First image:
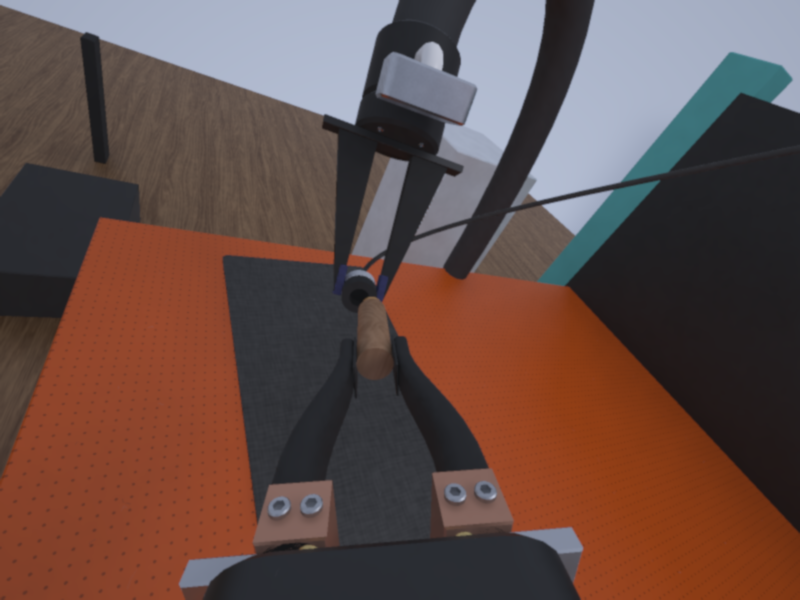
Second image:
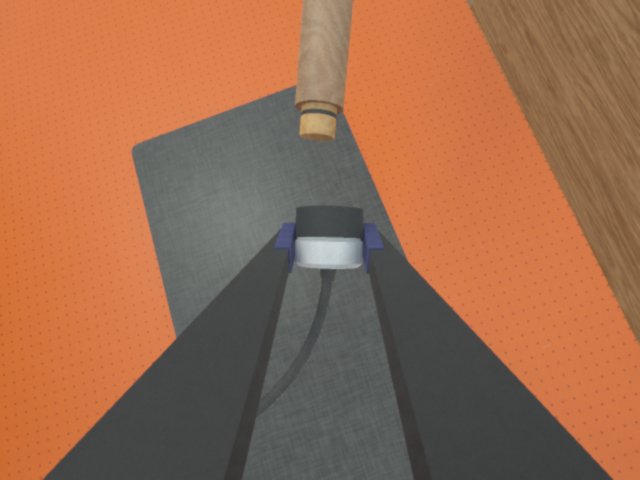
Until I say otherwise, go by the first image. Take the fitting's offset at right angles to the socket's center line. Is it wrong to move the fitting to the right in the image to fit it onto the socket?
Yes
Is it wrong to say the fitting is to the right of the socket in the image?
No
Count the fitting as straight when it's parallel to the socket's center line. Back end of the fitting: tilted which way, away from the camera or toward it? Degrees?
Toward the camera, 7°
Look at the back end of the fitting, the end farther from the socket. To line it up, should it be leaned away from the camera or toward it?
Away
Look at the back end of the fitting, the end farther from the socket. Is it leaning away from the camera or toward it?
Toward it
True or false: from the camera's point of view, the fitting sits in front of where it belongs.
True
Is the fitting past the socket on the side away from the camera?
No
